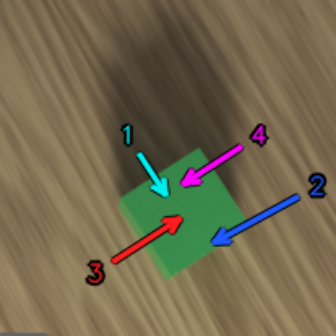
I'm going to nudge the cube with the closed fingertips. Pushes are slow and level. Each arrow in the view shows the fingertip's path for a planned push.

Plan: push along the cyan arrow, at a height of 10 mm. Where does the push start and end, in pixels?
From (139, 154) to (165, 194)

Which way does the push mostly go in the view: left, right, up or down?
down

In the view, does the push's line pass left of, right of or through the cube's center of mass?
Through it

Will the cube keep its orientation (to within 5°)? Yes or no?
Yes
